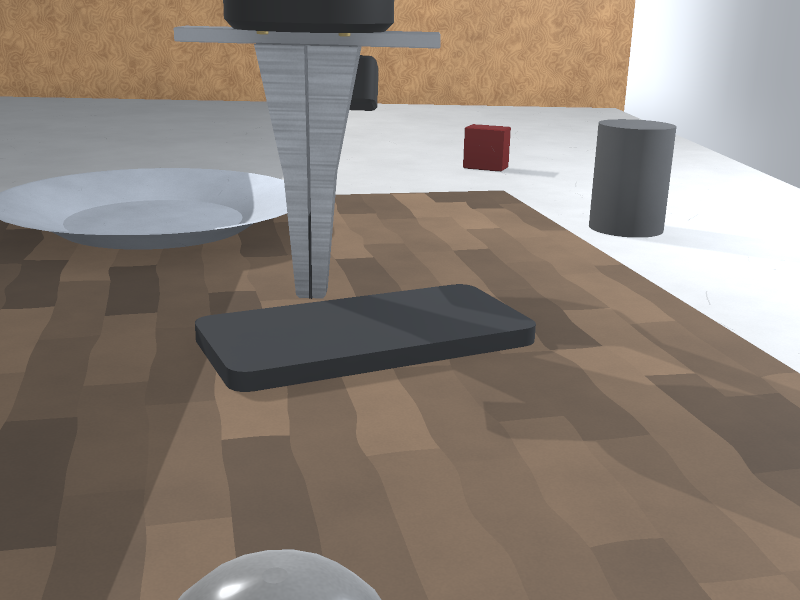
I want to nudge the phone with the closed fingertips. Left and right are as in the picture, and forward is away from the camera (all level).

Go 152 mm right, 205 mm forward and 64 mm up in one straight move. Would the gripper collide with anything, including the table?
No.
